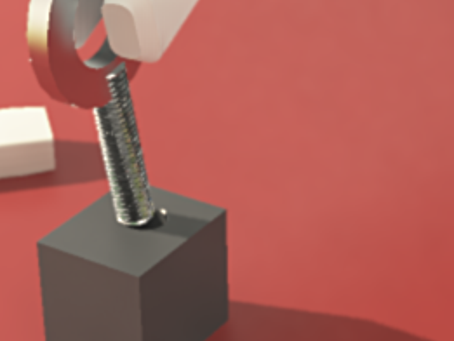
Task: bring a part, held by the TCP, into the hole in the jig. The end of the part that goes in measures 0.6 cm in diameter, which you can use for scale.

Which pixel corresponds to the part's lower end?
(135, 214)
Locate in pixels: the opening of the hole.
(145, 218)
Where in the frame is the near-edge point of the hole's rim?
(146, 229)
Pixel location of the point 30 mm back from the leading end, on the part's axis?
(102, 52)
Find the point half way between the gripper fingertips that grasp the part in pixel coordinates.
(89, 25)
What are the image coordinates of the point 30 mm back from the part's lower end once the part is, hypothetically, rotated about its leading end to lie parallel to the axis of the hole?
(126, 36)
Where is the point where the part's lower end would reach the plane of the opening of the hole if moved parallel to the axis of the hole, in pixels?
(136, 217)
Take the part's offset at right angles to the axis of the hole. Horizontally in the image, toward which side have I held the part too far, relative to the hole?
The left.
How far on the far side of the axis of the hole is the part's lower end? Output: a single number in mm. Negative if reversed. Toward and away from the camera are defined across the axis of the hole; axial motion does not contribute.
0.3
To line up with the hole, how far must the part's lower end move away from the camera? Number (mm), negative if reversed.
-0.3
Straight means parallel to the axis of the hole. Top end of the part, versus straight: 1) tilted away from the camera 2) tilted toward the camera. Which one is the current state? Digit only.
2
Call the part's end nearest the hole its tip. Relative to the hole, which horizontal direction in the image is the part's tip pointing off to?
Right
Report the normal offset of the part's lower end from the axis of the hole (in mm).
1.5 mm
